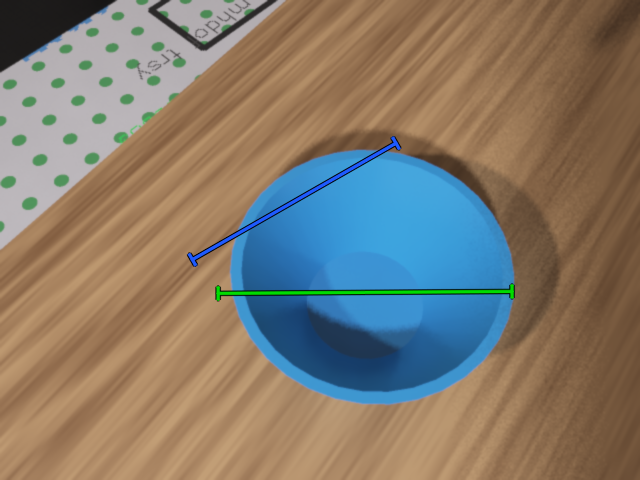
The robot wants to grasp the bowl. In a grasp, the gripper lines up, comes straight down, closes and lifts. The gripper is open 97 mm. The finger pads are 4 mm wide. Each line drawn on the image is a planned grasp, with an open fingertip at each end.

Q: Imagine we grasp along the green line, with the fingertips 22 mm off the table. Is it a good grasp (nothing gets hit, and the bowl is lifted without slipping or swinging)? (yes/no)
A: yes

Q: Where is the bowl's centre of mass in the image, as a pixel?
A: (367, 288)
